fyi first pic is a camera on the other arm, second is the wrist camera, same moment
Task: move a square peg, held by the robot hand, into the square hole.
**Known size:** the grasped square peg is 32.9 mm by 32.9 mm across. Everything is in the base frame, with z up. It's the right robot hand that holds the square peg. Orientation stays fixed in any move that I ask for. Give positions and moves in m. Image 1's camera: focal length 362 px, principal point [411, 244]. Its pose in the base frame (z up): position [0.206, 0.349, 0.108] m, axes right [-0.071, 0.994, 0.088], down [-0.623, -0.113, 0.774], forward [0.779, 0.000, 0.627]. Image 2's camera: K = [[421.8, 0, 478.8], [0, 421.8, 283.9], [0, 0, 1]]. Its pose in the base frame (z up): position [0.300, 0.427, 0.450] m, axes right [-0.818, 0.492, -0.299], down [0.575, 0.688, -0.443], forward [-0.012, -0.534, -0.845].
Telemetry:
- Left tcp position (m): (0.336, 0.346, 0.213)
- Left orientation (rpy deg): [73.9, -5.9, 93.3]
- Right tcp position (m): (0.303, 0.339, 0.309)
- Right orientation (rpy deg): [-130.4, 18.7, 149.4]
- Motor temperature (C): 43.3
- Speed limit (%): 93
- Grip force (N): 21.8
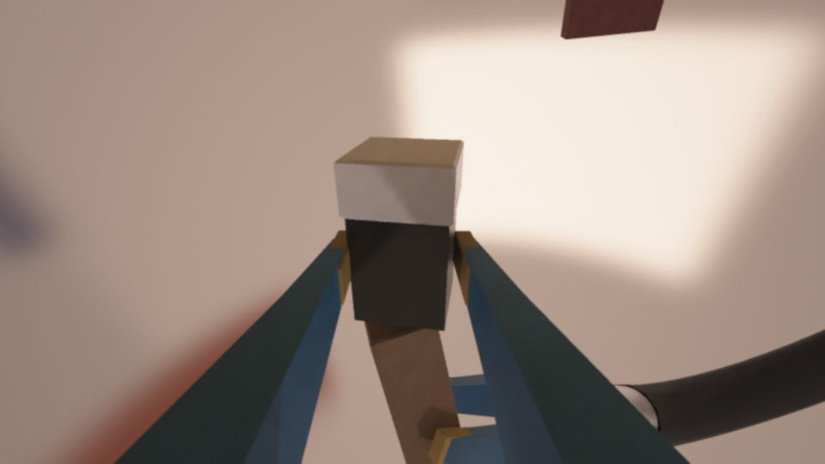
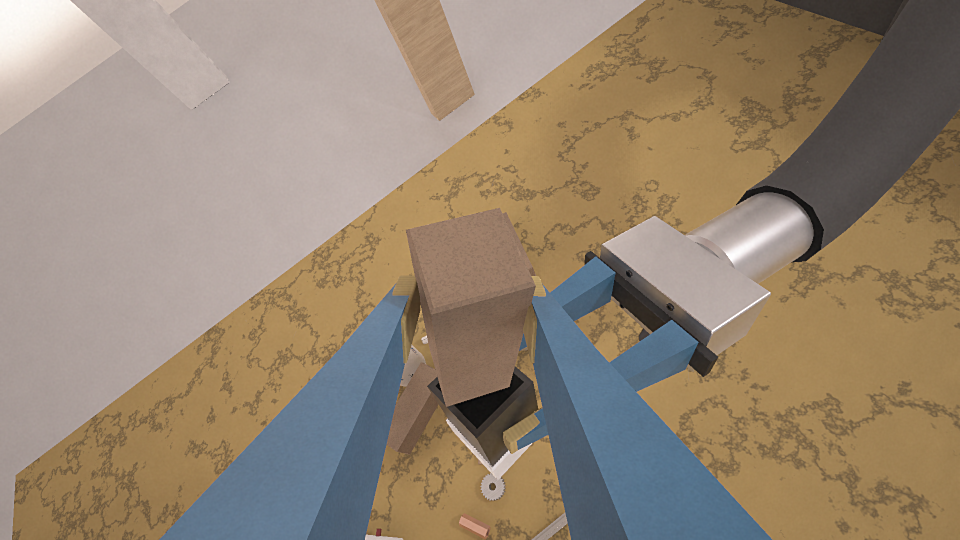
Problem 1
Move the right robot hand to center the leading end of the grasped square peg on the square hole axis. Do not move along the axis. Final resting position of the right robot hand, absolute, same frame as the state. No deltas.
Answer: (0.302, 0.345, 0.309)
